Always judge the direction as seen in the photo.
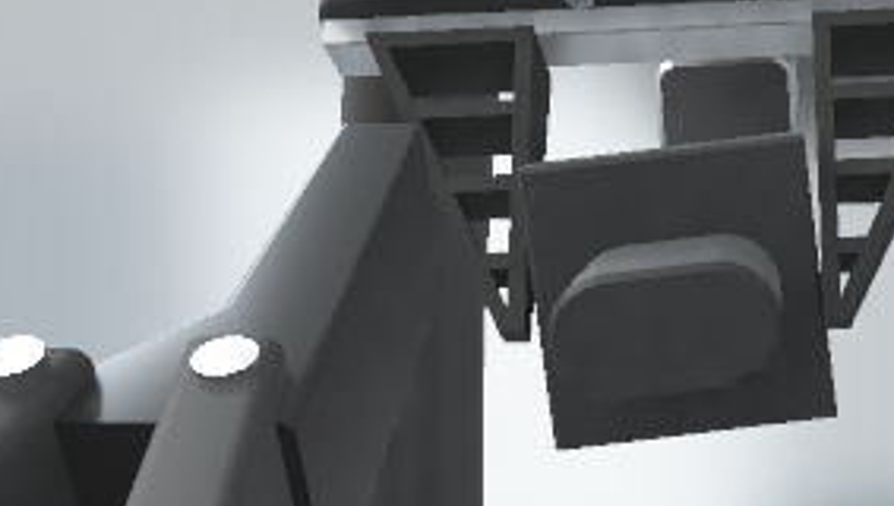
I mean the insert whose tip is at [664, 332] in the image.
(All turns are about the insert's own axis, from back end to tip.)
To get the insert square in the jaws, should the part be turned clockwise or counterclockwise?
Clockwise
